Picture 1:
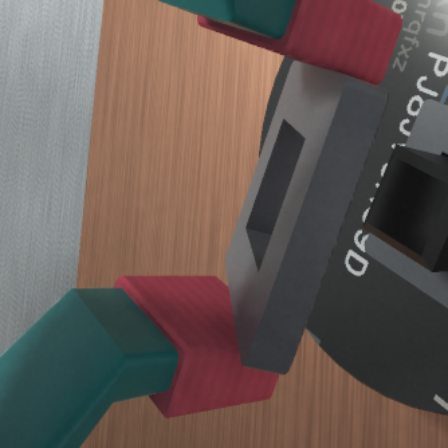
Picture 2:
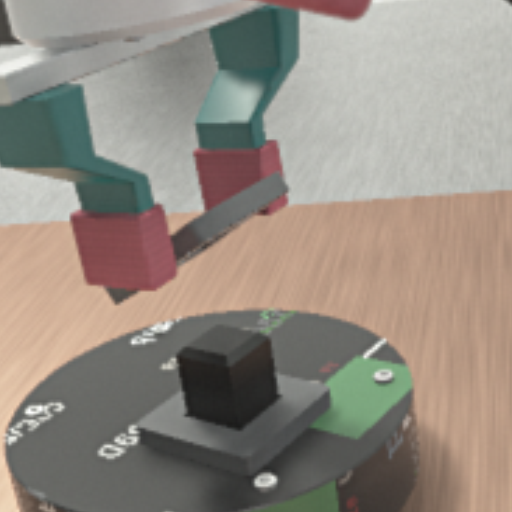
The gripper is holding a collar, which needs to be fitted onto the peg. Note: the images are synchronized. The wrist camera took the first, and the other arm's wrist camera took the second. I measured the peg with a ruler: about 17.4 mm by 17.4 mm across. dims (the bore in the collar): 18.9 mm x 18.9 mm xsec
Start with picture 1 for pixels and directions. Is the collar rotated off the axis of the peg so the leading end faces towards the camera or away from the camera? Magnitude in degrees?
towards, 31°
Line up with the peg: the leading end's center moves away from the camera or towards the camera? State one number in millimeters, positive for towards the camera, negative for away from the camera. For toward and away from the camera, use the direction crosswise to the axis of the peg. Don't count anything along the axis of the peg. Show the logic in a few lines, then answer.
Picture 1: leading end at [308, 199], peg at [406, 204]
Picture 2: leading end at [203, 248], peg at [221, 339]
Let g be the gap along the axis, d the offset away from picture 1's camera, and s the offset downward in picture 1
s ≈ 0.9 mm
In picture 1 it looks 14.5 mm out along the axis: 0.56 g + 0.83 d - 0.01 s = 14.5
In picture 2 it looks 22.6 mm out along the axis: 0.9 g + 0.17 d - 0.4 s = 22.6
Solving: g = 25.5 mm, d = 0.3 mm
Answer: 0.3
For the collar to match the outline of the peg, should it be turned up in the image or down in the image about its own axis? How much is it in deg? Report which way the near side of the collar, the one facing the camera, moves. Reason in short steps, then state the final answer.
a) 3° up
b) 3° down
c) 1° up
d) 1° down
Across its leading end, its midline runs from [267, 313] to [351, 79]
Matched to the peg, that would run from [266, 310] to [352, 79]
So it's rolled about 3° up in the image
Answer: b
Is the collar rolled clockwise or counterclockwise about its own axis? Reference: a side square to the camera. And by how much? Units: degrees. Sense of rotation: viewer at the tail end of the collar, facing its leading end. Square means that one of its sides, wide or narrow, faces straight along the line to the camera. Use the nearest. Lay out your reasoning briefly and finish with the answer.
Across its leading end, its midline runs from [267, 313] to [351, 79]
Square to the camera, that would run from [271, 322] to [343, 79]
So it's rolled about 12° clockwise
Answer: clockwise, 12°
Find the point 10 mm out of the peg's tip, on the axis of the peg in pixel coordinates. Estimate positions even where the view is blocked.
[373, 200]
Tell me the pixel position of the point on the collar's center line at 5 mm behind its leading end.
[276, 189]
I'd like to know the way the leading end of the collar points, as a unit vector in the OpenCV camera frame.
[0.92, 0.29, 0.26]
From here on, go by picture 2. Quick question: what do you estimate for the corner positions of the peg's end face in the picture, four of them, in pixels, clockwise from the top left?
[185, 346], [217, 324], [258, 332], [226, 355]
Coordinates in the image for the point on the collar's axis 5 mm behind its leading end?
[192, 231]
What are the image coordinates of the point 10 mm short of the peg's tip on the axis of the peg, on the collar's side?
[215, 303]
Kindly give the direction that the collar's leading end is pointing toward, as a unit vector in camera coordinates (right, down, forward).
[0.55, 0.83, -0.02]
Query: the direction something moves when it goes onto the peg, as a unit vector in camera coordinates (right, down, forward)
[0.15, 0.92, 0.37]
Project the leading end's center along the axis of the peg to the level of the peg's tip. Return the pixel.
[219, 340]
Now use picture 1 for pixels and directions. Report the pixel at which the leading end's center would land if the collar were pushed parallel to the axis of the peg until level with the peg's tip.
[405, 209]
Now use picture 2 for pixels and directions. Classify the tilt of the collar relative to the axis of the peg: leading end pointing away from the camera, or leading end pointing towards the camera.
towards
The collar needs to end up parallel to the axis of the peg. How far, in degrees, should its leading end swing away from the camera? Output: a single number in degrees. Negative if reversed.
23
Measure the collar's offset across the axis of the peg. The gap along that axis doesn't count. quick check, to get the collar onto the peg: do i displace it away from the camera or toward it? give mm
away from the camera, 0.8 mm
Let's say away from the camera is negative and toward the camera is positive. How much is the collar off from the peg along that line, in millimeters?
+0.8 mm
